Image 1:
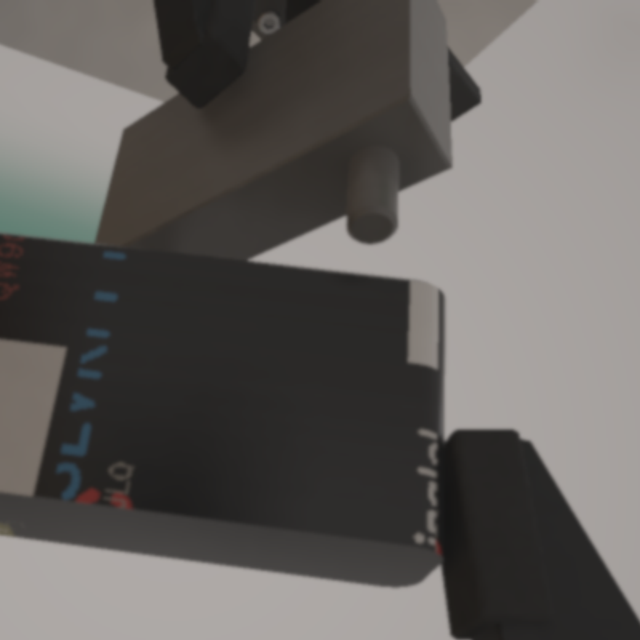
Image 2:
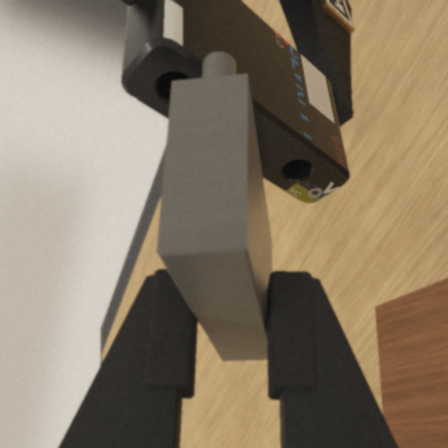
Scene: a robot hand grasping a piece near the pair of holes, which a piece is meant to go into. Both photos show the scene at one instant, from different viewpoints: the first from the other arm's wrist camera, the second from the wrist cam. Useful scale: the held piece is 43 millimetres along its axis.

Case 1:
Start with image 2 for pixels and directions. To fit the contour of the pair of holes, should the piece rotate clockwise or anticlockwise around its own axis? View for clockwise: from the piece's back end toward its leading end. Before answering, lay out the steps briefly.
Across its leading end, its midline runs from (220, 135) to (247, 132)
Matched to the pair of holes, that would run from (225, 140) to (243, 127)
So it's rolled about 40° clockwise
Final answer: anticlockwise
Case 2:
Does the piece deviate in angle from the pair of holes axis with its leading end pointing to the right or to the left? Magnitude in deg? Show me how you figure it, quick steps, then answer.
Leading end at (234, 134)
30 mm back along its center line: (231, 256)
If it were straight, that would be at (242, 250)
The difference has a component of 10.8 px to the left
At about 5.3 px/mm, that's 10.8 / 5.3 = 2.0 mm
Its back end leans asin(2.0 / 30) = 4° that way, so its leading end points to the right
Final answer: 4° right
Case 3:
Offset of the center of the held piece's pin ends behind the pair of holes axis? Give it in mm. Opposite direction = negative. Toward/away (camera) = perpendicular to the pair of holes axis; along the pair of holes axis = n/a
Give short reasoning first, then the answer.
Image 2: leading end at (234, 134), pair of holes at (242, 134)
Image 1: leading end at (243, 284), pair of holes at (222, 291)
Let g be the gap along the axis, d the offset away from image 2's camera, and s the offset to the right in image 2
s ≈ -1.9 mm
In image 2 it looks -0.2 mm out along the axis: 0.69 g + 0.72 d + 0.01 s = -0.2
In image 1 it looks 1.2 mm out along the axis: 0.8 g - 0.43 d + 0.41 s = 1.2
Solving: g = 1.5 mm, d = -1.7 mm
Final answer: -1.7
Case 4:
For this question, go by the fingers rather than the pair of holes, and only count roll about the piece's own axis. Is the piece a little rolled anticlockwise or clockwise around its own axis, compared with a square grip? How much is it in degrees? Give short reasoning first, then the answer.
Across its leading end, its midline runs from (220, 135) to (247, 132)
Square in the fingers, that would run from (220, 133) to (247, 134)
So it's rolled about 9° anticlockwise
Final answer: 9° anticlockwise
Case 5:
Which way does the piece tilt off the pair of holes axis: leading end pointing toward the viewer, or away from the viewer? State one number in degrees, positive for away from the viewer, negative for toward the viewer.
-4
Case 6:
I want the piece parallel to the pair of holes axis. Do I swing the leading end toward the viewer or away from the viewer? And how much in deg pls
4° away
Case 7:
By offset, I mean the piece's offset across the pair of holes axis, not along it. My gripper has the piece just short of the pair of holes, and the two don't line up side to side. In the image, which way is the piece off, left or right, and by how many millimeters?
Left, 1.9 mm
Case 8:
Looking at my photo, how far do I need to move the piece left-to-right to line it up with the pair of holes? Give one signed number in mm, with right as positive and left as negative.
+1.9 mm
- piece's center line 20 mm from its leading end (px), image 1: (256, 179)
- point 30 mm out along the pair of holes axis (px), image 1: (246, 122)
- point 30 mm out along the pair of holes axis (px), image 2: (251, 248)
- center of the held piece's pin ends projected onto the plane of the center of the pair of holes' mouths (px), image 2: (233, 128)
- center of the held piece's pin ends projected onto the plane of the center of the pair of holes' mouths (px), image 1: (242, 294)
